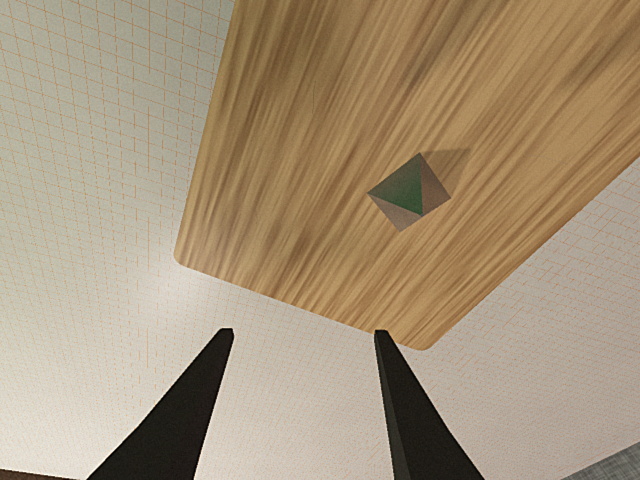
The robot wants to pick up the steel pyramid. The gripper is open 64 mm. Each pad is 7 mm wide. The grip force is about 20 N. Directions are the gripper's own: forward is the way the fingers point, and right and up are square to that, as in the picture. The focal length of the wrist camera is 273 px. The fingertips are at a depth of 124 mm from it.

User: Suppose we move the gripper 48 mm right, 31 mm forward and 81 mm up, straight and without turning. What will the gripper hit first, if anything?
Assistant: Nothing

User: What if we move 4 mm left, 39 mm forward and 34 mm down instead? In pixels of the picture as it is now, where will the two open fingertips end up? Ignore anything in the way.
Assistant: [253, 318] and [353, 319]

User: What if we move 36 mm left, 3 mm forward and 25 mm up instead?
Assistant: [141, 285] and [292, 287]
